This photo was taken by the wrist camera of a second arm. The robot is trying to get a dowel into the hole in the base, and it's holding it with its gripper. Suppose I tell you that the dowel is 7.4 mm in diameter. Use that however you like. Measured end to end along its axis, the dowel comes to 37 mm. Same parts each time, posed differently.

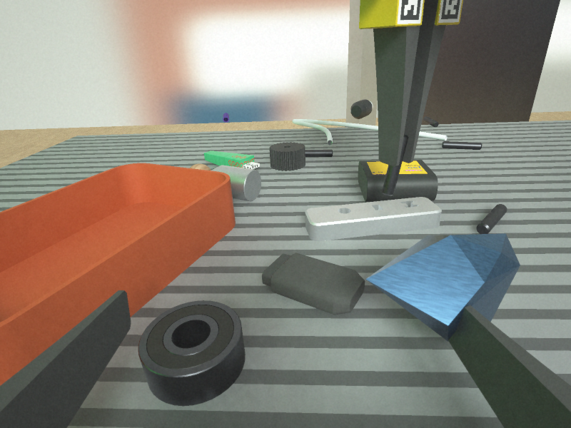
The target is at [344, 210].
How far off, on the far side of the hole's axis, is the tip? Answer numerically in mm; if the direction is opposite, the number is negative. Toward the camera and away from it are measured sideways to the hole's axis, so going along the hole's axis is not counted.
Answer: 7.4
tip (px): [387, 194]
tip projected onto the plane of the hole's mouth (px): [386, 208]
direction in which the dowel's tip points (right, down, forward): [-0.14, 0.93, 0.35]
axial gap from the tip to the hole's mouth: 9.4 mm

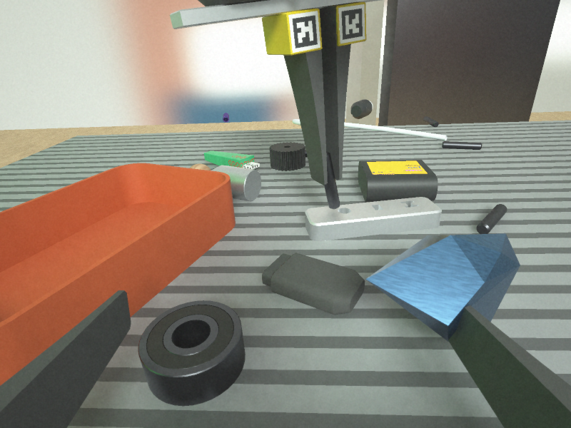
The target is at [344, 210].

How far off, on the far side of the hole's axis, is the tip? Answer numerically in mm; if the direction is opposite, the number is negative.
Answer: 0.4
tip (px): [334, 206]
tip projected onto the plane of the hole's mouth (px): [334, 210]
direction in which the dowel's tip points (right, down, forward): [0.24, 0.83, 0.51]
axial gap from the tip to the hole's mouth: 2.3 mm

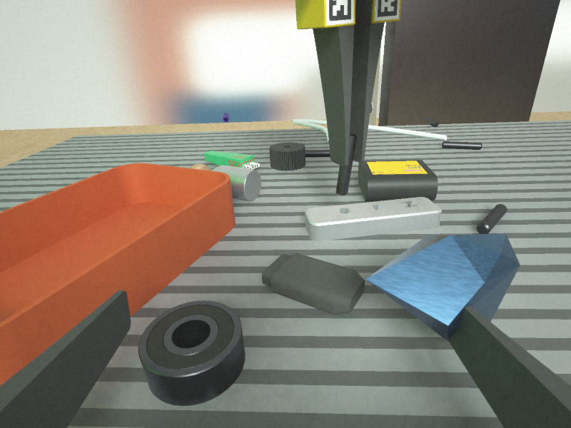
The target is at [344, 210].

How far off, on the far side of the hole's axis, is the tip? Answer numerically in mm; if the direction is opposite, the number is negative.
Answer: -0.8
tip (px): [341, 194]
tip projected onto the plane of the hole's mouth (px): [340, 211]
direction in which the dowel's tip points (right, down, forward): [-0.09, 0.94, 0.33]
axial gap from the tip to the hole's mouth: 11.3 mm

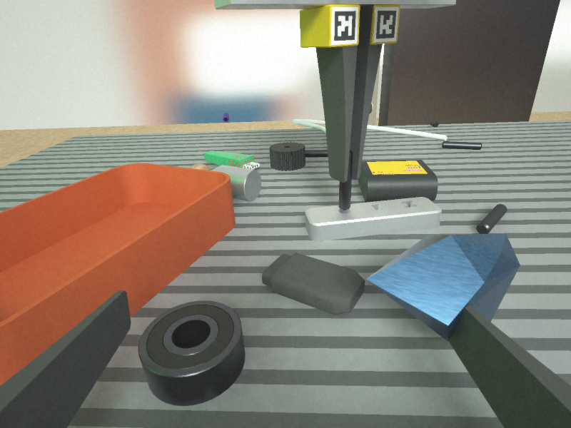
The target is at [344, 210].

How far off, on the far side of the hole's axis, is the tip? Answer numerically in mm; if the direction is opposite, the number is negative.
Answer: 0.0
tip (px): [344, 208]
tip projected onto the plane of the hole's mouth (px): [344, 210]
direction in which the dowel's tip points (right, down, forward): [0.04, 0.90, 0.44]
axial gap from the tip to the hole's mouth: 1.7 mm

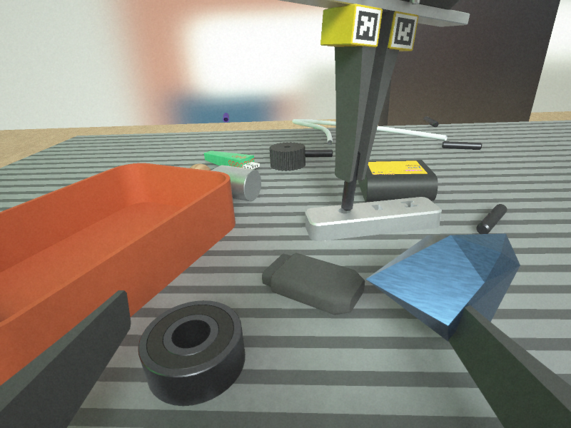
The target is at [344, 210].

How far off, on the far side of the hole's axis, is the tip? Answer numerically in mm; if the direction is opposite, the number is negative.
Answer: 1.4
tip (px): [346, 209]
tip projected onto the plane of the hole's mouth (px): [346, 209]
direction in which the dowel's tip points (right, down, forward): [-0.06, 0.92, 0.38]
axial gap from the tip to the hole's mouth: 0.5 mm
